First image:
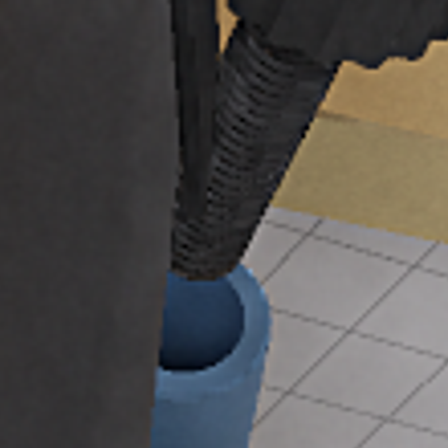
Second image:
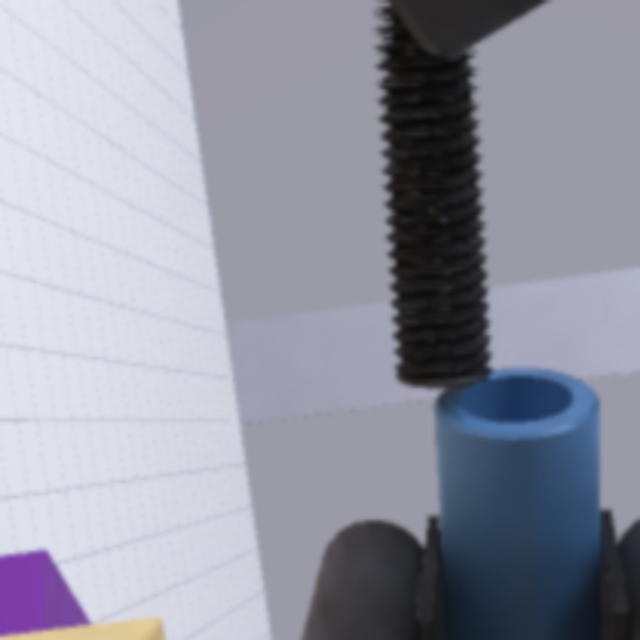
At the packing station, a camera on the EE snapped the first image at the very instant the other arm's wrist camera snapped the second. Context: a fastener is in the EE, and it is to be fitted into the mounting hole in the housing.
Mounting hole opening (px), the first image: (183, 316)
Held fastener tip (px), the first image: (194, 237)
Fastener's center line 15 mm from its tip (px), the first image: (247, 128)
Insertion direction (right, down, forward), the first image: [-0.13, 0.65, 0.75]
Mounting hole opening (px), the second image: (516, 398)
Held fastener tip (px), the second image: (444, 377)
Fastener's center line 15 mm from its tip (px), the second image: (433, 185)
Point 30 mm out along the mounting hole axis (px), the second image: (504, 14)
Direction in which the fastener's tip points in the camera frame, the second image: [0.04, 0.94, 0.34]
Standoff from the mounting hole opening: 1.7 mm
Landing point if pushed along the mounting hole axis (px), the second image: (445, 397)
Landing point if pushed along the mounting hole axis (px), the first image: (192, 249)
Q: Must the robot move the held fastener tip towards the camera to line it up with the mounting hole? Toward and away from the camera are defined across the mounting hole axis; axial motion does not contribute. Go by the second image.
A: Yes
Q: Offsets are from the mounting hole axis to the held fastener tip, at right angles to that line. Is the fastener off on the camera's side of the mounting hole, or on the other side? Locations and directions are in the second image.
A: the other side
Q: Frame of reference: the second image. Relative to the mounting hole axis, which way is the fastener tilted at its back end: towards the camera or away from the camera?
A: Away
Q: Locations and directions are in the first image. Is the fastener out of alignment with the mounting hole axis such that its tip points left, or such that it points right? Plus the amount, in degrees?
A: 10° left
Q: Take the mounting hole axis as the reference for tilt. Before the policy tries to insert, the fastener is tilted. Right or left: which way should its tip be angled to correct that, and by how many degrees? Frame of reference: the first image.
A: Right, 10 degrees
